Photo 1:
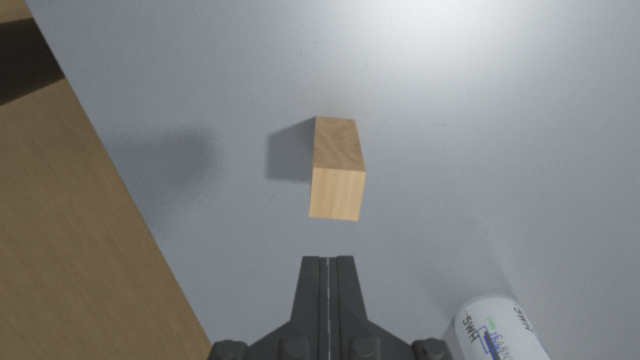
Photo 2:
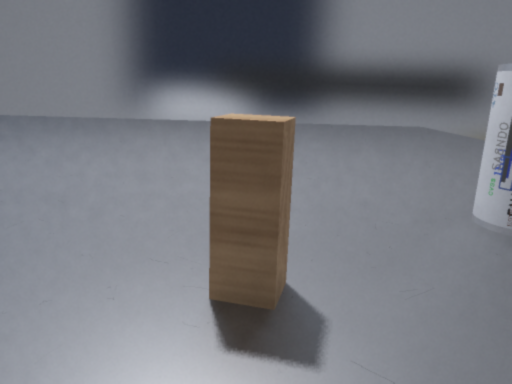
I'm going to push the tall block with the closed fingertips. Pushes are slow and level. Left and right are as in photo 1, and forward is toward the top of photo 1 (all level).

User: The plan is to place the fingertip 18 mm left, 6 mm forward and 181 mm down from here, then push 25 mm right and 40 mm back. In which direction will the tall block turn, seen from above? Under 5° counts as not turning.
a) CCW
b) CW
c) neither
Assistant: a
